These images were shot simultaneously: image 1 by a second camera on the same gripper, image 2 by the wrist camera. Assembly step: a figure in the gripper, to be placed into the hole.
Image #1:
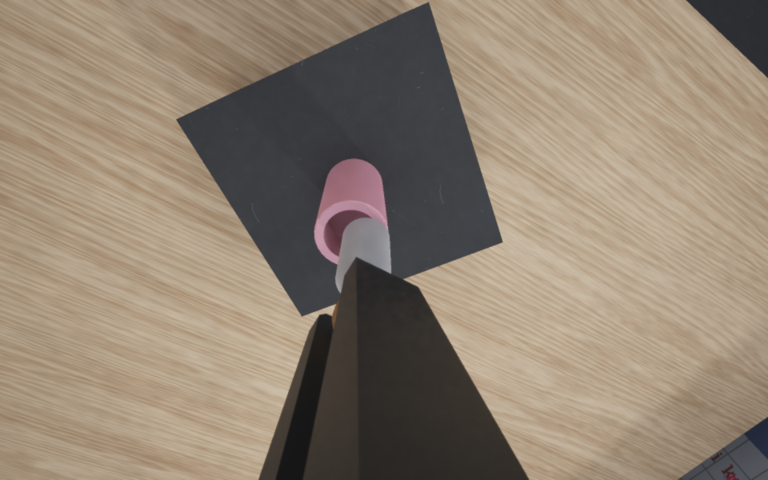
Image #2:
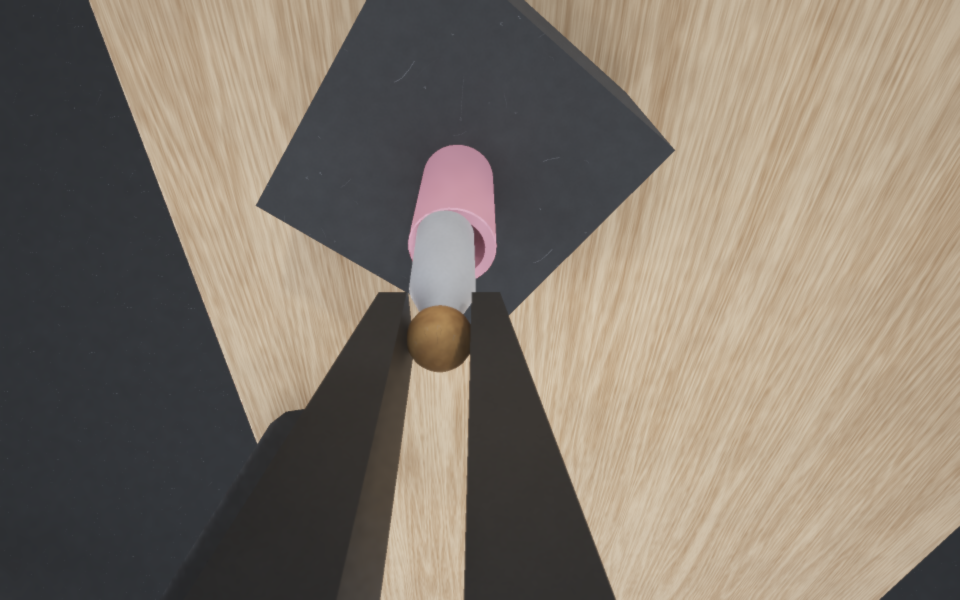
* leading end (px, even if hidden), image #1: (366, 238)
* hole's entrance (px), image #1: (351, 235)
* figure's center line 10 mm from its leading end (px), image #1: (365, 252)
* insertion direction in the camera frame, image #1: [-0.05, -0.46, 0.89]
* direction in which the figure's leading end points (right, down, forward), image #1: [-0.01, -0.47, 0.88]
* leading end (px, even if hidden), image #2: (445, 235)
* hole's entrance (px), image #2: (452, 248)
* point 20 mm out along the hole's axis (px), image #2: (448, 288)
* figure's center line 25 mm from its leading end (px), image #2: (442, 288)
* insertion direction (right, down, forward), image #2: [0.00, -0.60, 0.80]
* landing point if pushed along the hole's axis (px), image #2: (445, 234)
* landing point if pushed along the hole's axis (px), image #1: (366, 237)
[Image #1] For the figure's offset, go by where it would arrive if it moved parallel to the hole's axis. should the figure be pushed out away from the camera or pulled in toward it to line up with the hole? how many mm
pulled in toward the camera, 0.7 mm
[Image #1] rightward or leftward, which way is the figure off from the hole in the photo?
rightward
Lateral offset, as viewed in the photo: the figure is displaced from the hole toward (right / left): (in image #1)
Right
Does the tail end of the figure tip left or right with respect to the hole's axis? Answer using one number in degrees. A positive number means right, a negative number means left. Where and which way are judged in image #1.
-2
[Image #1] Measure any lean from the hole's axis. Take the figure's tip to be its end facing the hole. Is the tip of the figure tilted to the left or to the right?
The tip is tilted to the right.
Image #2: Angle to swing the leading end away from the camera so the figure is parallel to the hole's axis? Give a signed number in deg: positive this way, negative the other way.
1
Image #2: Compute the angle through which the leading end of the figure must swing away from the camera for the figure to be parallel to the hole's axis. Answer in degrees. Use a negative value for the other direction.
1
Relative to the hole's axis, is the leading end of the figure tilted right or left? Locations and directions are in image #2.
left
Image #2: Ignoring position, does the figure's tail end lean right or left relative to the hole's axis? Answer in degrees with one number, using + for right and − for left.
2
